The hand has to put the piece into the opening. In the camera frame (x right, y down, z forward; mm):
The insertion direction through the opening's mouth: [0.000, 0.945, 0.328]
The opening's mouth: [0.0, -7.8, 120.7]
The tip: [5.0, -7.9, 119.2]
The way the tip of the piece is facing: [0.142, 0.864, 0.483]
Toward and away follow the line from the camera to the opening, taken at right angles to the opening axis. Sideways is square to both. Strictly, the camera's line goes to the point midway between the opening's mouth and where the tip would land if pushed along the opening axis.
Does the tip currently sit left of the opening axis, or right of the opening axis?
Right
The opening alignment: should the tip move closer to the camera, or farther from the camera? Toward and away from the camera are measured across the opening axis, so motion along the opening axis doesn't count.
Farther
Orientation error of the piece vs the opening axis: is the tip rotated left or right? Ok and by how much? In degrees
Right, 8°
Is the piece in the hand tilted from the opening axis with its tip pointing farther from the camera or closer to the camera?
Farther
